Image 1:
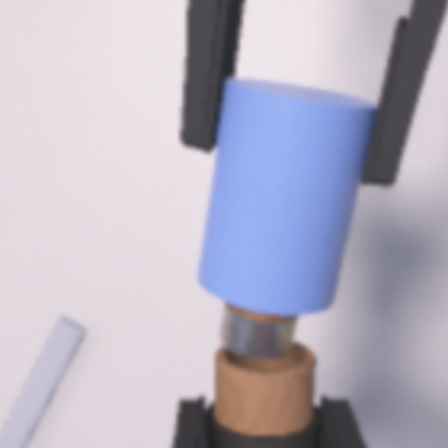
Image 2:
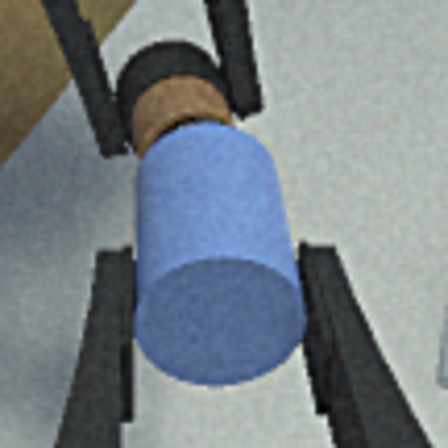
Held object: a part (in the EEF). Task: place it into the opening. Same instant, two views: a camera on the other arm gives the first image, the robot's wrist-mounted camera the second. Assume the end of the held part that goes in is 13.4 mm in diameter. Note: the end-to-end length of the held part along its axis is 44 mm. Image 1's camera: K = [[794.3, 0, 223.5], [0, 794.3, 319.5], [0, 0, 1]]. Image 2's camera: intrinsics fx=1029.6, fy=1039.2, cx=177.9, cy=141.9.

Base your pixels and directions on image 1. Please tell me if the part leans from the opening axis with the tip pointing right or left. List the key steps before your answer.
Tip at (254, 343)
30 mm back along its center line: (285, 179)
If it were straight, that would be at (258, 175)
The difference has a component of 27.5 px right
At about 6.06 px/mm, that's 27.5 / 6.06 = 4.5 mm
Its tail end leans asin(4.5 / 30) = 9° that way, so its tip points left
=> left

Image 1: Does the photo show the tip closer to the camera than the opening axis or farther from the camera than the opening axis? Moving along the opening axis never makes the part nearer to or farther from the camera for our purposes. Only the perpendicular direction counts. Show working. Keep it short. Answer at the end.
Image 1: tip at (254, 343), opening at (265, 354)
Image 2: tip at (203, 150), opening at (191, 154)
Let g be the gap along the axis, d the offset away from image 1's camera, and s the offset to the right in image 1
s ≈ -1.9 mm
In image 1 it looks 1.8 mm out along the axis: 0.92 g + 0.39 d = 1.8
In image 2 it looks 0.0 mm out along the axis: 0.58 g + 0.81 d - 0.11 s = 0.0
Solving: g = 3.0 mm, d = -2.4 mm
=> closer

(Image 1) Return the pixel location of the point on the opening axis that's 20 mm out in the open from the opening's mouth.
(268, 248)

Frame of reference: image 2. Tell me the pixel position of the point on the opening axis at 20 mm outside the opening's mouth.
(215, 221)

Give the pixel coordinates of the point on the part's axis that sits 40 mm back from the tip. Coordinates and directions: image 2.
(218, 305)

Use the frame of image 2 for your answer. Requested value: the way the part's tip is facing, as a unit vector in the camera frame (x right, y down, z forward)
[-0.03, -0.54, 0.84]

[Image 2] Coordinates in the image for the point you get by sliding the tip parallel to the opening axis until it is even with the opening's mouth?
(200, 141)

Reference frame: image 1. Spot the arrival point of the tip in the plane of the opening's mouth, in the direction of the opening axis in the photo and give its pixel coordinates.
(254, 358)
